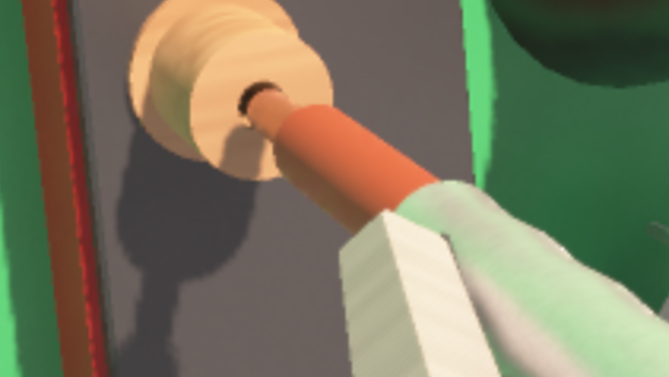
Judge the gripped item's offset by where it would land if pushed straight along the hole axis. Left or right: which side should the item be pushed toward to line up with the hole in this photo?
right
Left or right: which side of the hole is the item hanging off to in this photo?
left
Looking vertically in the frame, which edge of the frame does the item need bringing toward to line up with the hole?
The bottom edge
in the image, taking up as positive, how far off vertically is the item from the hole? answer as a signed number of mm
+0.6 mm
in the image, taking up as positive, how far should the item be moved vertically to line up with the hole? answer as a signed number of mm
-0.6 mm
